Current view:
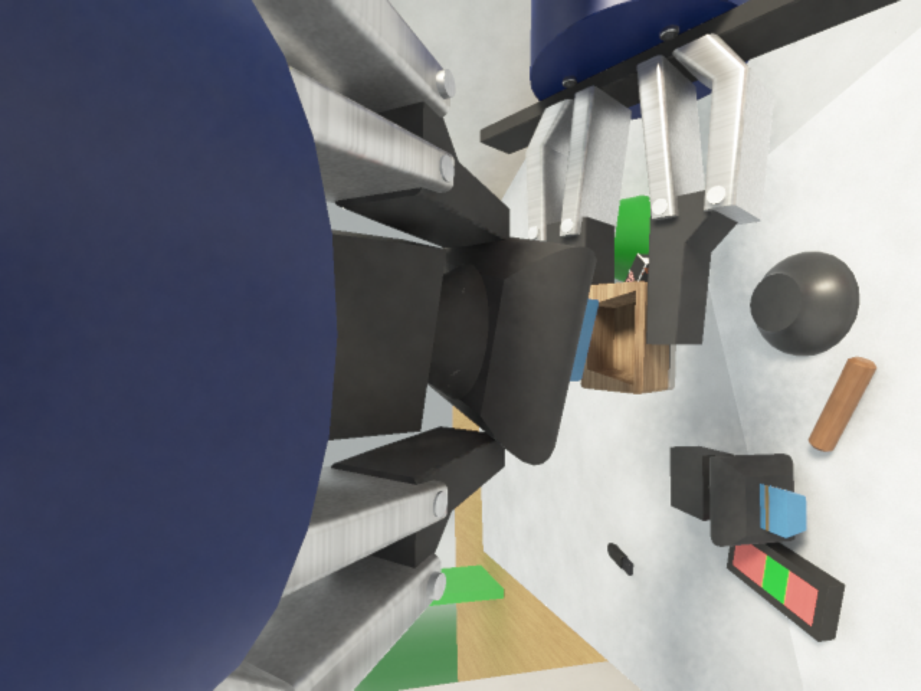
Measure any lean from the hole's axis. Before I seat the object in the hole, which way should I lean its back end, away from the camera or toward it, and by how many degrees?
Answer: Toward the camera, by 11 degrees.
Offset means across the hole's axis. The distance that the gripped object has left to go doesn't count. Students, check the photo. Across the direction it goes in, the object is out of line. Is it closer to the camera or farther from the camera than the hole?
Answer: Farther
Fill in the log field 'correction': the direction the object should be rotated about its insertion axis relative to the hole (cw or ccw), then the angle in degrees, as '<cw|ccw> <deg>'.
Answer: ccw 15
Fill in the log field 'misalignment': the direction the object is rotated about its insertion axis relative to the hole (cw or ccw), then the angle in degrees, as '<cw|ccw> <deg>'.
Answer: cw 15
